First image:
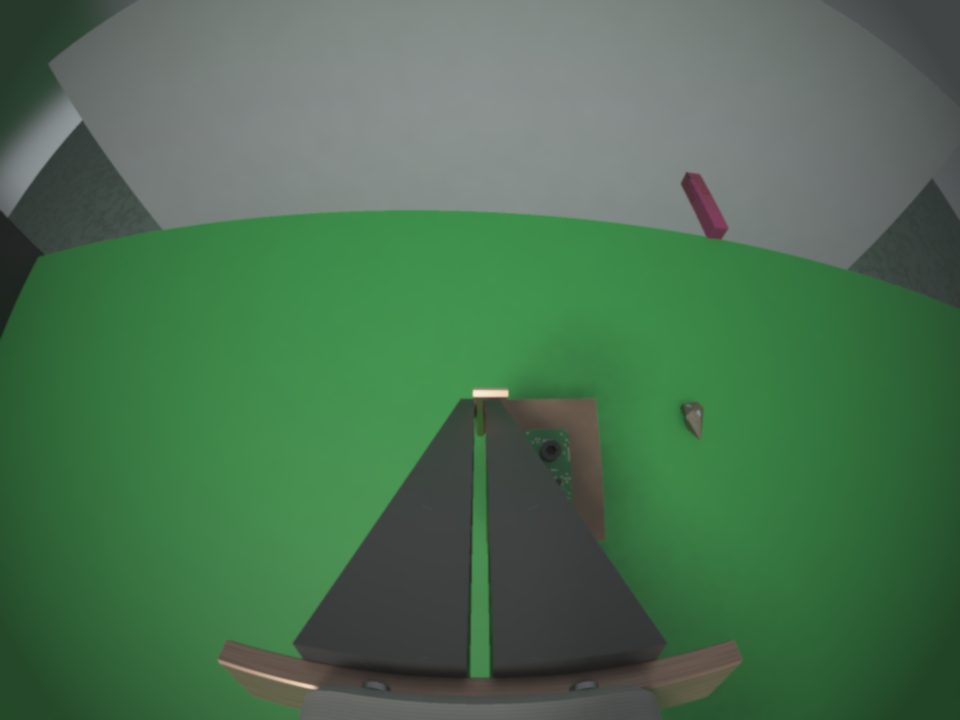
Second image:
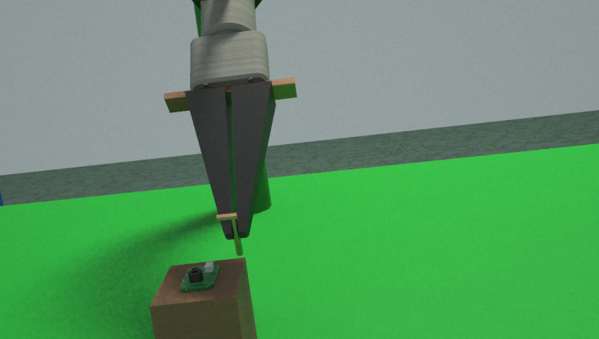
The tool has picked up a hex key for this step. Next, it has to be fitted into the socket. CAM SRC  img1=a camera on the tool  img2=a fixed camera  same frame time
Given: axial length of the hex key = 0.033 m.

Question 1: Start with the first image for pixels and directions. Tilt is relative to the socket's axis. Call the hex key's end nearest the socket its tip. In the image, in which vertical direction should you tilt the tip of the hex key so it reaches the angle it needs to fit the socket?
Up
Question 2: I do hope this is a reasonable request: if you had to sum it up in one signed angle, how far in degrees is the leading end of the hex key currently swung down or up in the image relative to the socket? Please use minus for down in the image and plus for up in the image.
-15°
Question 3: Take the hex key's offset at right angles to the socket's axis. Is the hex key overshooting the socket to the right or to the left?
left
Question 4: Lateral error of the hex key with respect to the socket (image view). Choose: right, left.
Left
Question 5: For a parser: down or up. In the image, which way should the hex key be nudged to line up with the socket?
down
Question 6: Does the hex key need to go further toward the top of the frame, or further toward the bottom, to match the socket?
Further toward the bottom
